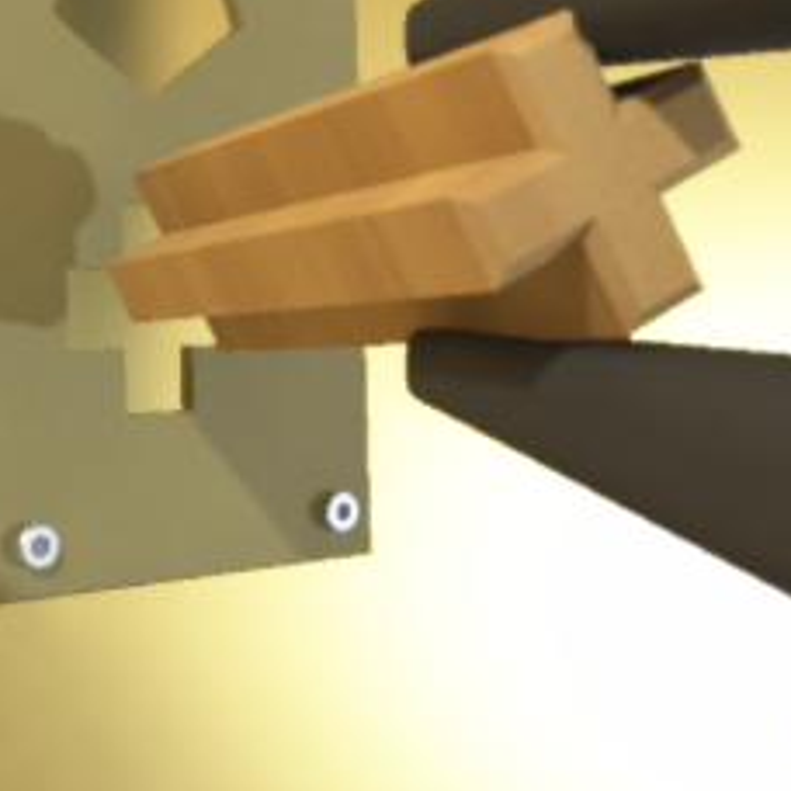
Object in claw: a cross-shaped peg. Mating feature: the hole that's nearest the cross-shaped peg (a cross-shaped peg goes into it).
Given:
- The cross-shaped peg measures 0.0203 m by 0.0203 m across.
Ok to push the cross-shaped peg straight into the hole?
Not yet. Swing the cross-shaped peg's tail end 18.3° farther from the camera, pivoting on its tip. Roll it 25.5° clockwise, as seen from its tail end. Shift the cross-shaped peg 5.8 mm down in the image. Then push it straight in.
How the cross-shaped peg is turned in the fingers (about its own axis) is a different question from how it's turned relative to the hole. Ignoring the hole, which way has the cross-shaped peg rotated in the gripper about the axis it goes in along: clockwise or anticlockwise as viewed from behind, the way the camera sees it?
anticlockwise
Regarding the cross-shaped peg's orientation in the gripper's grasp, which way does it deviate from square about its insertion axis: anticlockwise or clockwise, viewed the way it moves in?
Anticlockwise
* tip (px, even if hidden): (200, 250)
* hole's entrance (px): (158, 307)
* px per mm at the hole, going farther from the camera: 7.9
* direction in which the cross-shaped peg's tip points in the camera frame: [-0.36, 0.08, 0.93]
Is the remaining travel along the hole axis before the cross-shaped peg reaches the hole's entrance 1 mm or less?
no
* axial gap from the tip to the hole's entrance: 8.0 mm
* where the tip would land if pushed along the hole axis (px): (157, 252)
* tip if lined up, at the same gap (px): (201, 305)
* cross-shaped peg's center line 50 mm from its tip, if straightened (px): (537, 229)
